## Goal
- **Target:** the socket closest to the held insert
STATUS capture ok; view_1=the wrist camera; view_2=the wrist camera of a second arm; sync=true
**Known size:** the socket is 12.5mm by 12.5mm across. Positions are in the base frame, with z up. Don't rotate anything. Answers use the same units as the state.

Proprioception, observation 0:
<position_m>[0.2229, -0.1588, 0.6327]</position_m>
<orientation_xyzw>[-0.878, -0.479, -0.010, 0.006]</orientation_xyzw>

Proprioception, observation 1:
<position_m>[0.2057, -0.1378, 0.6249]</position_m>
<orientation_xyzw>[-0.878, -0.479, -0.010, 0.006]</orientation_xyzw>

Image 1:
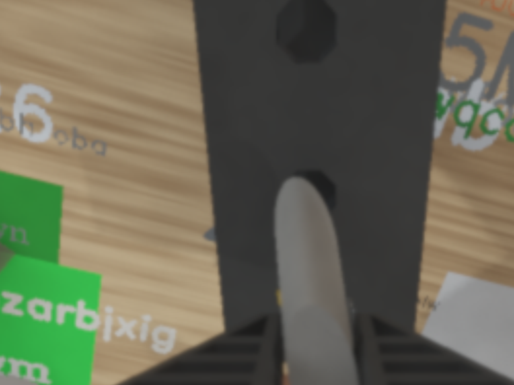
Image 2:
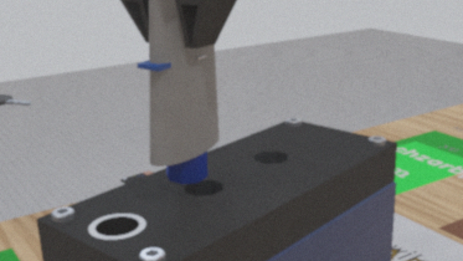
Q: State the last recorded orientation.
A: [-0.878, -0.479, -0.010, 0.006]
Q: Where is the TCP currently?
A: [0.2057, -0.1378, 0.6249]
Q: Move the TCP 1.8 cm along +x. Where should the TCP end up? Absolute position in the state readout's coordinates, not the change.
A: [0.2237, -0.1378, 0.6249]
